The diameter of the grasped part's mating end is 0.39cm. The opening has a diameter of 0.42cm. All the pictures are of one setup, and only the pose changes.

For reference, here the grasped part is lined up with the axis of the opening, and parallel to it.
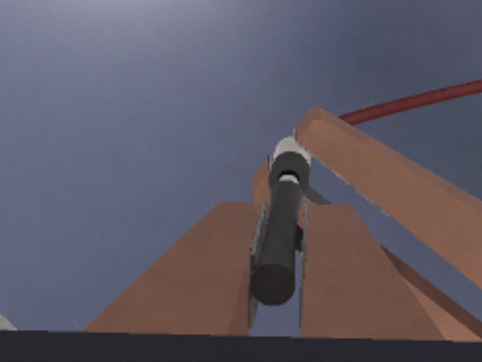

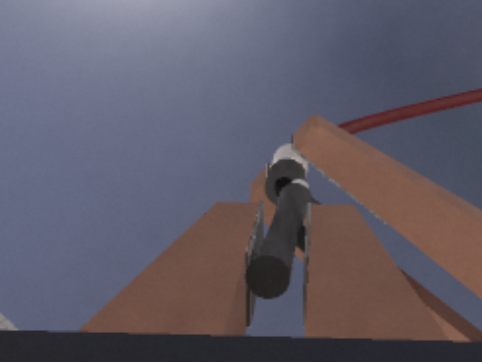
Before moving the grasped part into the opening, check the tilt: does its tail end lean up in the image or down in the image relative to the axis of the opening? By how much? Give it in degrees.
1° up
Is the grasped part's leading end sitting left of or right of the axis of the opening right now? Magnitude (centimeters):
0.29 cm right
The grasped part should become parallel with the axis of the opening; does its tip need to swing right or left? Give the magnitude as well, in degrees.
2° left
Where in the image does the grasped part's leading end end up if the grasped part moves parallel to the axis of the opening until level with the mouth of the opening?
[299, 184]
